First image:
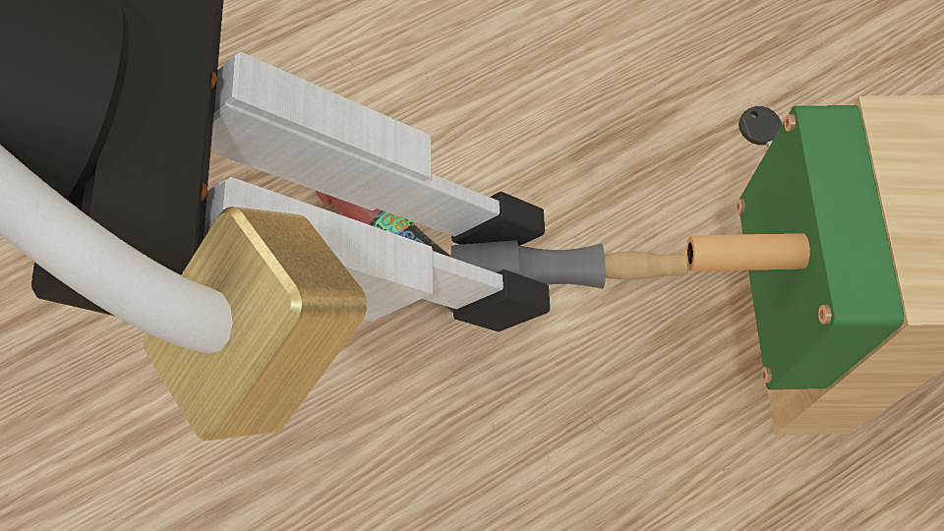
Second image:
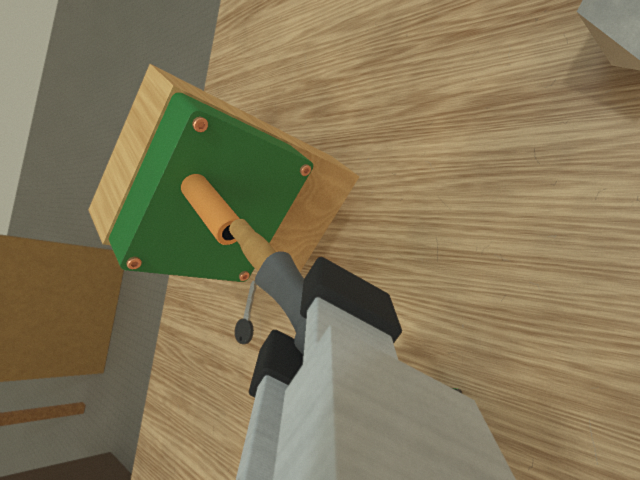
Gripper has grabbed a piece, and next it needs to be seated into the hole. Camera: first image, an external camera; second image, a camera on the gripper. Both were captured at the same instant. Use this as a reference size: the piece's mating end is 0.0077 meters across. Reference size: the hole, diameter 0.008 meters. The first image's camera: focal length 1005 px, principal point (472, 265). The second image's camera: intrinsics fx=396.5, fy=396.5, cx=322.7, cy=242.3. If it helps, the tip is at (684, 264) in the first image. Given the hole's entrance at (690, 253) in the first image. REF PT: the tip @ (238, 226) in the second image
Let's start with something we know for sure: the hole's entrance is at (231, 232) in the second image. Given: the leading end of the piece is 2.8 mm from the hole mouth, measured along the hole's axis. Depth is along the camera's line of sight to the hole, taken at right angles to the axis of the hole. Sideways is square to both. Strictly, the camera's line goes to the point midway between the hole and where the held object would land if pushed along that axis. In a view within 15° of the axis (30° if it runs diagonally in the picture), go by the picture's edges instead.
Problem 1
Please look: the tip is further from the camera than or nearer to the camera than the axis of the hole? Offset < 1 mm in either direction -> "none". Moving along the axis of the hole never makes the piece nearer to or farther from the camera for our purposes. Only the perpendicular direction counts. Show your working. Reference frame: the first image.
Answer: The first image: tip at (684, 264), hole at (690, 253)
The second image: tip at (238, 226), hole at (231, 232)
Let g be the gap along the axis, d the offset away from the first image's camera, and s the offset downward in the first image
s ≈ 4.0 mm
In the first image it looks 2.1 mm out along the axis: 0.97 g + 0.24 d = 2.1
In the second image it looks -0.2 mm out along the axis: 0.68 g + 0.72 d - 0.1 s = -0.2
Solving: g = 2.7 mm, d = -2.3 mm
Final answer: Nearer
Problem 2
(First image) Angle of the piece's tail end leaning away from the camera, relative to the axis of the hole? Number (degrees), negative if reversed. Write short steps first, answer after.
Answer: If it were straight, the piece would be seen about 76° from end-on
It's seen about 76° from end-on
Its tail end leans 76 - 76 = 0°
Final answer: 0
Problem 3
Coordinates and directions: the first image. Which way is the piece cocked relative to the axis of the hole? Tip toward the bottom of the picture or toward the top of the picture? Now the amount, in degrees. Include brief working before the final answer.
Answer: Tip at (684, 264)
50 mm back along its center line: (542, 267)
If it were straight, that would be at (542, 267)
The difference has a component of 0.0 px toward the top of the picture
At about 2.86 px/mm, that's 0.0 / 2.86 = 0.0 mm
Its tail end leans asin(0.0 / 50) = 0° that way
Final answer: 0°
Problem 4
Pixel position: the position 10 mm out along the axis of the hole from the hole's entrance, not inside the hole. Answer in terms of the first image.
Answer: (662, 253)
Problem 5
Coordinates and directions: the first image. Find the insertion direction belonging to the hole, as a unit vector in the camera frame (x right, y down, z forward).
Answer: [1.00, -0.02, 0.03]
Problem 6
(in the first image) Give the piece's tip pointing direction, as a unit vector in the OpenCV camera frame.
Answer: [1.00, -0.02, 0.03]
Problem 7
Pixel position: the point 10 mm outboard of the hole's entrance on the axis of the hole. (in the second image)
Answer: (241, 246)
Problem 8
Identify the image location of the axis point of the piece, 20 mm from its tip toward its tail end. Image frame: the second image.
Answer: (261, 255)
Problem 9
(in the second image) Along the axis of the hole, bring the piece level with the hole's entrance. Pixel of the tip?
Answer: (234, 222)
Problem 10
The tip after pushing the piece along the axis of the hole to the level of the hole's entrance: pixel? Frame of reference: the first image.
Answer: (692, 264)
